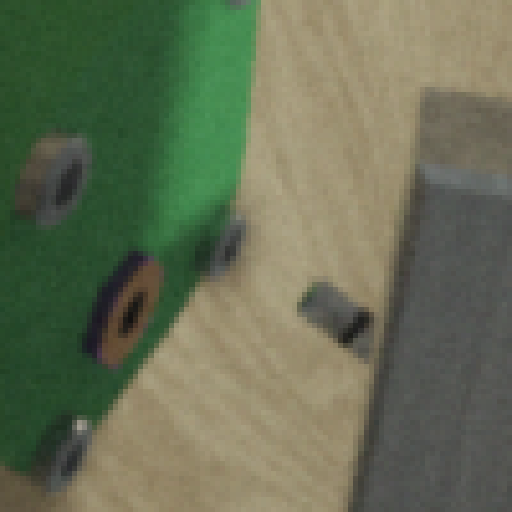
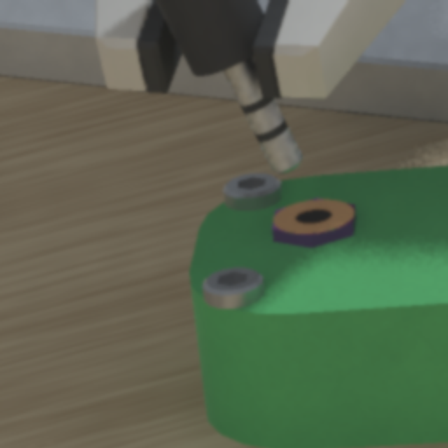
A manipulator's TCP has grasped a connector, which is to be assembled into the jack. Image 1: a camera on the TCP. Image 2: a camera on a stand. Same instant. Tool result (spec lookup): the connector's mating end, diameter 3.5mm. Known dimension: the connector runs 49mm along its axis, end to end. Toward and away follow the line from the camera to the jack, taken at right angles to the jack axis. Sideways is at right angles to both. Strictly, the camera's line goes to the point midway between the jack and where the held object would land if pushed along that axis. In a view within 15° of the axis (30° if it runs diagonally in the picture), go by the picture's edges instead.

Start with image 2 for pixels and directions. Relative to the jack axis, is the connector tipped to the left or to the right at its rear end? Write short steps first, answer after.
Tip at (289, 167)
10 mm back along its center line: (249, 86)
If it were straight, that would be at (280, 79)
The difference has a component of 31.7 px to the left
At about 9.66 px/mm, that's 31.7 / 9.66 = 3.3 mm
Its rear end leans asin(3.3 / 10) = 19° that way, so its tip points to the right
Answer: left
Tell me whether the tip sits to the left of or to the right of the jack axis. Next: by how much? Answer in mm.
left, 2.0 mm
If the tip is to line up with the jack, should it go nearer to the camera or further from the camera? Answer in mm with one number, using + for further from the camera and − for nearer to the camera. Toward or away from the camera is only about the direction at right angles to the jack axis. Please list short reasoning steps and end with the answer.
Image 2: tip at (289, 167), jack at (313, 216)
Image 1: tip at (305, 292), jack at (131, 313)
Let g be the gap along the axis, d the offset away from image 2's camera, and s the offset to the right in image 2
s ≈ -2.0 mm
In image 2 it looks 5.4 mm out along the axis: 0.92 g + 0.4 d = 5.4
In image 1 it looks -7.3 mm across the axis (down is positive): 0.88 d - 0.48 s = -7.3
Solving: g = 10.0 mm, d = -9.4 mm
Answer: 9.4
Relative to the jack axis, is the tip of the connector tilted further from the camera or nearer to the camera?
nearer
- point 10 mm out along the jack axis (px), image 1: (248, 368)
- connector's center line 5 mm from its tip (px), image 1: (357, 330)
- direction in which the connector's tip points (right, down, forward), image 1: [-0.80, -0.60, 0.05]
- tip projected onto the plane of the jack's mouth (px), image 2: (299, 254)
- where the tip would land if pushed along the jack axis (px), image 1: (193, 241)
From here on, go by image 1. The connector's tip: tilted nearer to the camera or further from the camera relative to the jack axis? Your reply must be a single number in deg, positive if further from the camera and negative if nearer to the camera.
-15
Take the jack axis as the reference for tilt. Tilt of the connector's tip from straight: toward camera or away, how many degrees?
Toward, 15°
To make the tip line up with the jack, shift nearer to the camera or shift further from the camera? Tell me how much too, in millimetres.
nearer, 6.5 mm
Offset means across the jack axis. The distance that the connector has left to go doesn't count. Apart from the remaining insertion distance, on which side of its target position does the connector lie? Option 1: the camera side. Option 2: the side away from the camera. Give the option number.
2
